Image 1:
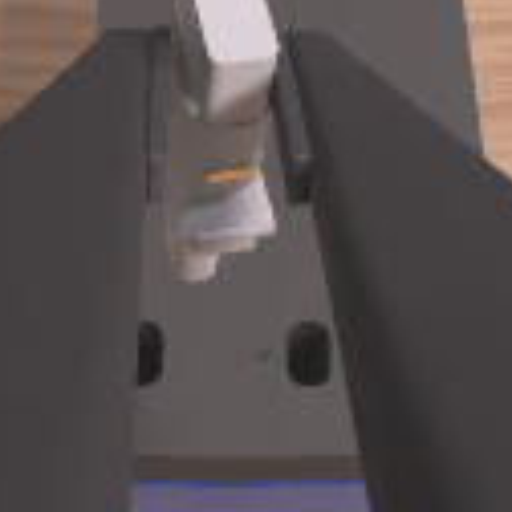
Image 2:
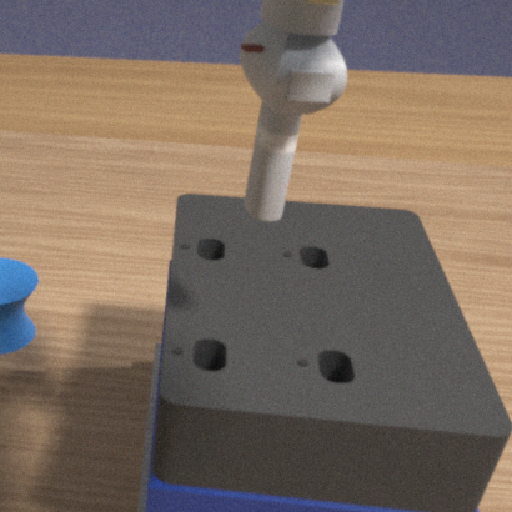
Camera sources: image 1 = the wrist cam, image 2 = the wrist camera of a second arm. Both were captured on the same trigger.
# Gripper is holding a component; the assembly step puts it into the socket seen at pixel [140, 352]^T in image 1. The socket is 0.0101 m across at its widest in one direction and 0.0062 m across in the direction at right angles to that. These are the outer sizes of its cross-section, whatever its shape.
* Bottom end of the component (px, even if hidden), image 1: (190, 250)
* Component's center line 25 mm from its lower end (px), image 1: (204, 152)
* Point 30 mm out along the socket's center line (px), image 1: (140, 284)
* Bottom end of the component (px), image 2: (262, 211)
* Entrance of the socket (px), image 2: (209, 354)
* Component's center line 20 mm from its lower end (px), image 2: (284, 93)
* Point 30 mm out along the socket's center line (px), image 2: (229, 209)
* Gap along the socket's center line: 27 mm
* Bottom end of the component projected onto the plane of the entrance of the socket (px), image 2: (240, 339)
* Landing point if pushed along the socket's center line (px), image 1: (184, 316)
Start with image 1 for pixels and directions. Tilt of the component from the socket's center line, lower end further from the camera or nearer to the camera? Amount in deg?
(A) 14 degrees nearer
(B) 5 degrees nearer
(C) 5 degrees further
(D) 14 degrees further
B
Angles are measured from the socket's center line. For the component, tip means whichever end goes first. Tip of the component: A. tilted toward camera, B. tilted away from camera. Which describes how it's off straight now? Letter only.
A
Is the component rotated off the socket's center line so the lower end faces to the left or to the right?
Left
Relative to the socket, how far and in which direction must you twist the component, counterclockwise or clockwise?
Twist it 12° clockwise.
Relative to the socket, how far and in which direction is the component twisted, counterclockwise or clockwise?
It's twisted 12° counterclockwise.
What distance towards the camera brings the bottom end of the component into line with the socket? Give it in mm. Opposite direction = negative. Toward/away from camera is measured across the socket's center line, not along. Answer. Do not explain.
6
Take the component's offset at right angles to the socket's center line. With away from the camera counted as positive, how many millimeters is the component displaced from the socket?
6 mm
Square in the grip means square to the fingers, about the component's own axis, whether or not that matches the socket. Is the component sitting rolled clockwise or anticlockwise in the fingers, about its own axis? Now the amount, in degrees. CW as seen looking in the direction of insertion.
12 degrees anticlockwise
